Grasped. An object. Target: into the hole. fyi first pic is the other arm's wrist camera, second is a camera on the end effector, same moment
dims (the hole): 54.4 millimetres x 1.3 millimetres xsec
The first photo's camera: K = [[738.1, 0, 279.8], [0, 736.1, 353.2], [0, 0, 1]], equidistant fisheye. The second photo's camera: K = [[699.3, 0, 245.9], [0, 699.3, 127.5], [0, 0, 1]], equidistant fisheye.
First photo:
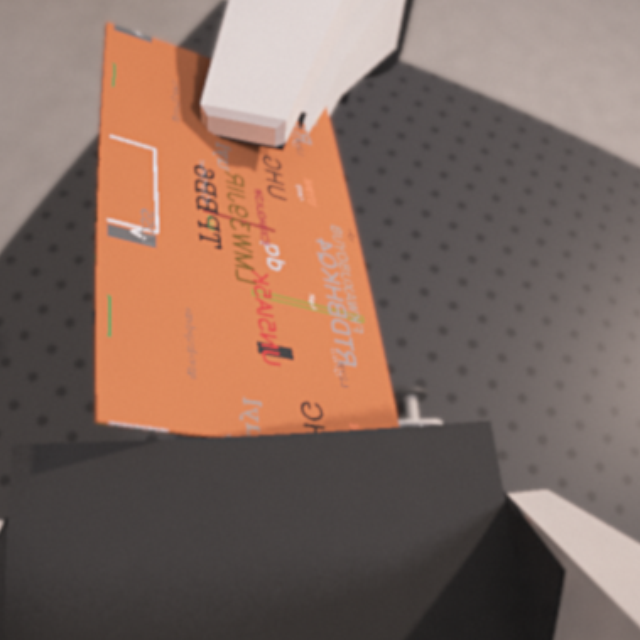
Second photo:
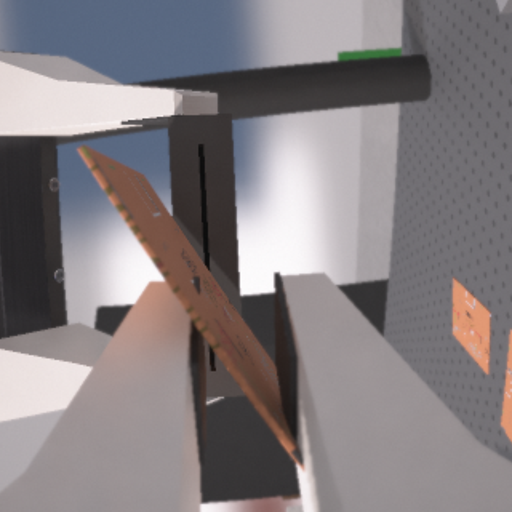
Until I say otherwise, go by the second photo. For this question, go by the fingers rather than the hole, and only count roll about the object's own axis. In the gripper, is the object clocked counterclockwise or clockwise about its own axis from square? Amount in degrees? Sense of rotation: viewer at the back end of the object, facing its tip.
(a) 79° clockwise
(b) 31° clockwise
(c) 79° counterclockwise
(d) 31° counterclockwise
d
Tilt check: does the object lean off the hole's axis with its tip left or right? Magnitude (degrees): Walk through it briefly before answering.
Tip at x=207, y=271
50 mm back along its center line: x=210, y=302
If it were straight, that would be at x=206, y=319
The difference has a component of 4.1 px right
At about 6.18 px/mm, that's 4.1 / 6.18 = 0.7 mm
Its back end leans asin(0.7 / 50) = 1° that way, so its tip points left
Answer: left, 1°
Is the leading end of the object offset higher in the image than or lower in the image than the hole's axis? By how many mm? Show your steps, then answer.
Tip at x=207, y=271, hole at x=206, y=260
Gap along the axis ≈ 1.2 mm
Pushed straight in, it lands at x=207, y=270
Its miss has a component of 10.6 px down in the image
Scale that way ≈ 4.2 px/mm
Offset = 10.6 / 4.2 = 2.5 mm
Answer: lower, 2.5 mm
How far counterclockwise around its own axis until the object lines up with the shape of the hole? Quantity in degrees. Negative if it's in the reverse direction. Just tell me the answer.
-31
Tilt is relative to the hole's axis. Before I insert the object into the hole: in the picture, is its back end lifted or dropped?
Lifted
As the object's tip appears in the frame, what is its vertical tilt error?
Tip tilted down
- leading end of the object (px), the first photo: x=269, y=444
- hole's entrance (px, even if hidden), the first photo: x=253, y=453
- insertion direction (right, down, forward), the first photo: [0.07, 0.89, -0.46]
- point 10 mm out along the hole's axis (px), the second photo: x=206, y=266
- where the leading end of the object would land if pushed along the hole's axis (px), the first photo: x=270, y=452
